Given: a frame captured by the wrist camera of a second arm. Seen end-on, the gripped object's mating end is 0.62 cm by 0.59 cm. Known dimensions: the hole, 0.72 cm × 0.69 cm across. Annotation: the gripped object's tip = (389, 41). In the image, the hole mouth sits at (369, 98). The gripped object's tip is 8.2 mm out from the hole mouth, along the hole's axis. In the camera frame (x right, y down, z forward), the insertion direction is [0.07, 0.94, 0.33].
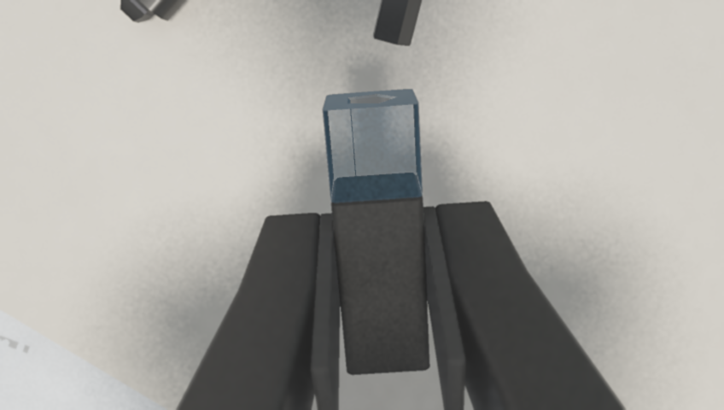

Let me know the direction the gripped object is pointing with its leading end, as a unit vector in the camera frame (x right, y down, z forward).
[-0.23, 0.91, 0.33]
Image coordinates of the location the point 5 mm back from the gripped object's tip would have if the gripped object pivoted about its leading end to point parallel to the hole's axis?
(387, 6)
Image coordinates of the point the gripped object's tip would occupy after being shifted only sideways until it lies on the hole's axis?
(366, 44)
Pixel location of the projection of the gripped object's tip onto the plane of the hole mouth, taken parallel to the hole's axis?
(392, 95)
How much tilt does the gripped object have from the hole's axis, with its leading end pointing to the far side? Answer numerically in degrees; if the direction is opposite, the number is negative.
0.2
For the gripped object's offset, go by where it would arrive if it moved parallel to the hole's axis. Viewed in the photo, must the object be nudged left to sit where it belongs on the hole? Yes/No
Yes
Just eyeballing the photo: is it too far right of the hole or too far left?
It's too far right.
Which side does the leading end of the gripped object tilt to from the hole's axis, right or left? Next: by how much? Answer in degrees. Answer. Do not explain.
Left, 17.5°
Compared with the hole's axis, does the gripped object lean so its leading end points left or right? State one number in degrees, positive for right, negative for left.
-17.5
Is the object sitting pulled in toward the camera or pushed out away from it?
Pushed out away from the camera, 1.6 mm.
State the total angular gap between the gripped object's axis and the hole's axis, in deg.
17.5°
